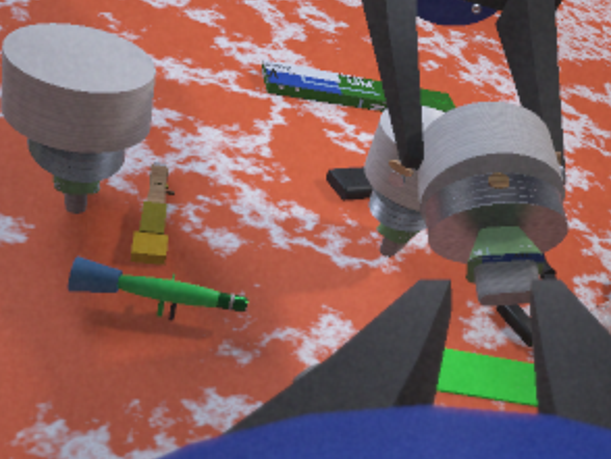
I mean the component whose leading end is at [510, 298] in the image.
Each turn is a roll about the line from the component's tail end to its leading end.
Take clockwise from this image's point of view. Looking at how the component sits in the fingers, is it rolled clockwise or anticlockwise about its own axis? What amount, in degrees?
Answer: anticlockwise, 19°
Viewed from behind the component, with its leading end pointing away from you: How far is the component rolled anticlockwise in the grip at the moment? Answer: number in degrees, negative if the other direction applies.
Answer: -19
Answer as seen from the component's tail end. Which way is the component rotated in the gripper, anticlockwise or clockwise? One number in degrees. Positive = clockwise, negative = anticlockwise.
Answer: 19
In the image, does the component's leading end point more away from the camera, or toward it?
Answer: toward
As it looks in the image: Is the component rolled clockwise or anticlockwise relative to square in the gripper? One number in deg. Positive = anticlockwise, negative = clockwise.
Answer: 19
